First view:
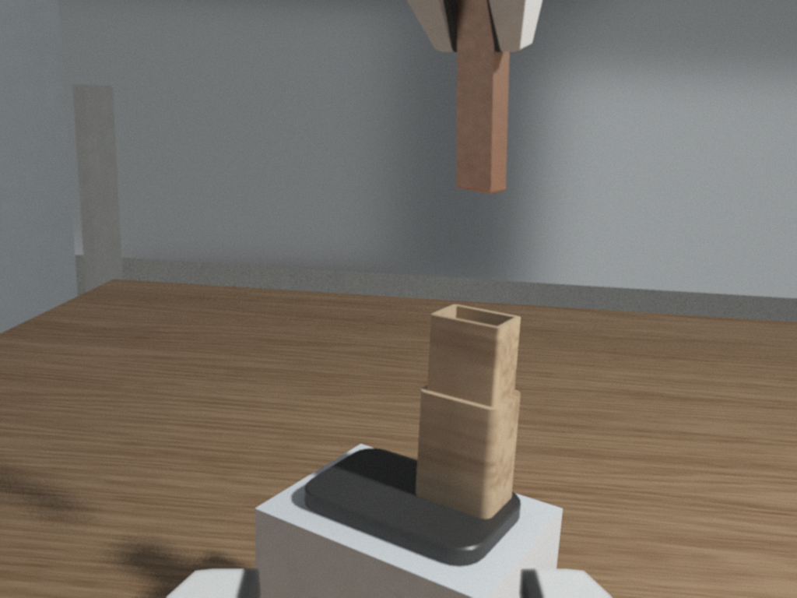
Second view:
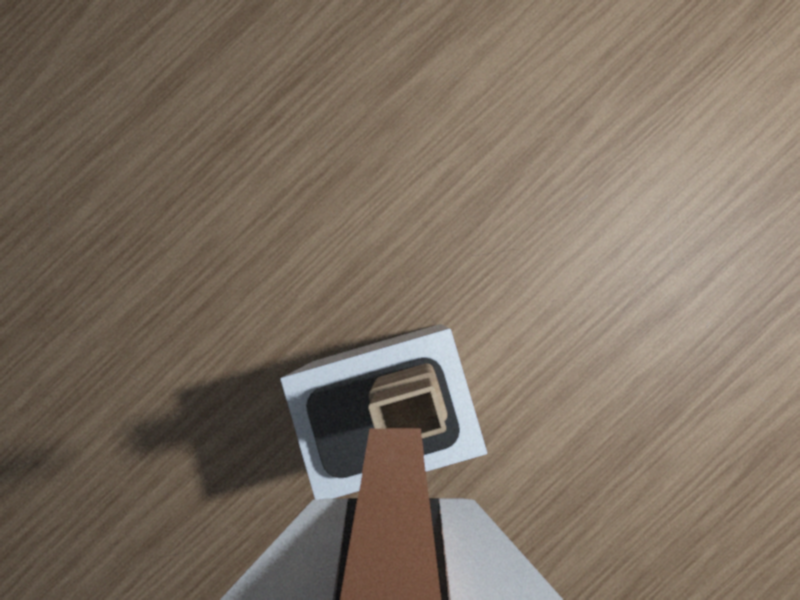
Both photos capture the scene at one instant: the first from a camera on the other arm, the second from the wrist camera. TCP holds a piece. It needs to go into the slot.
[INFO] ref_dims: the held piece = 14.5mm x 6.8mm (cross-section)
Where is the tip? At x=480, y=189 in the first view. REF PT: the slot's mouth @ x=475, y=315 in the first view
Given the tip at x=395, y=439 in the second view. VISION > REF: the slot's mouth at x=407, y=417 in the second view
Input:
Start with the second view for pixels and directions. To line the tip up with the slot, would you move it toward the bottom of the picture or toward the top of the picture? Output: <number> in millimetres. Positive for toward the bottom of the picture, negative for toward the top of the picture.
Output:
1.7
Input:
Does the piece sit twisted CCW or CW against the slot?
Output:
It sits twisted 16° CW.
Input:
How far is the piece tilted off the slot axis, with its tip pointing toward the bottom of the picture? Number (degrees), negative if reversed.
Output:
-6
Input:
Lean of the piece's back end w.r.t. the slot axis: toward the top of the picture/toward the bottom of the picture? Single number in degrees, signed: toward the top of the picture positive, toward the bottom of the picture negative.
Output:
-6
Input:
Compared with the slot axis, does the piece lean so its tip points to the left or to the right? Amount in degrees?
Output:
1° left
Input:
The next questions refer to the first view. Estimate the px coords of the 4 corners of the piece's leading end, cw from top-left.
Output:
x=459, y=188, x=471, y=185, x=502, y=191, x=490, y=193
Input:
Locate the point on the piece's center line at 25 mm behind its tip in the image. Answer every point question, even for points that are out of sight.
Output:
x=482, y=107
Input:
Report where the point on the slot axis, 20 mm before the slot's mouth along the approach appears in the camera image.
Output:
x=480, y=254
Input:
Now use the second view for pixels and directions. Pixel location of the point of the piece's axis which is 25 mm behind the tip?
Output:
x=394, y=473
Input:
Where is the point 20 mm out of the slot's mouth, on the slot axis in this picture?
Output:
x=406, y=430
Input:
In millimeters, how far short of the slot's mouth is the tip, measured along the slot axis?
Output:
39.7 mm
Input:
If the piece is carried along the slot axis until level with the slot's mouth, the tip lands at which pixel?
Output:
x=398, y=413
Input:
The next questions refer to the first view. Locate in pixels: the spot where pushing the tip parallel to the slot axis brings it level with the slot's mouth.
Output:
x=472, y=312
